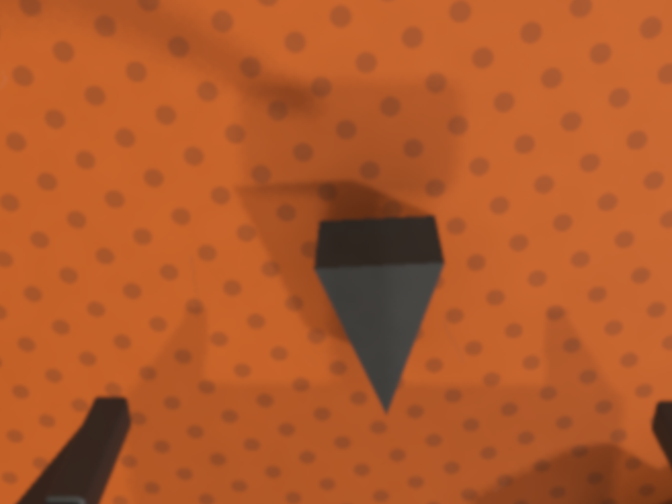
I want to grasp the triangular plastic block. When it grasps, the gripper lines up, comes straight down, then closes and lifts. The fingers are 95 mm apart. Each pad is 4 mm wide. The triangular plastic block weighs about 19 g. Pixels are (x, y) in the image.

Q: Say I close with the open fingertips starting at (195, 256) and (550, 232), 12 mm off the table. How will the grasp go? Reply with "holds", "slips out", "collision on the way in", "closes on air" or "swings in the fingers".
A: holds
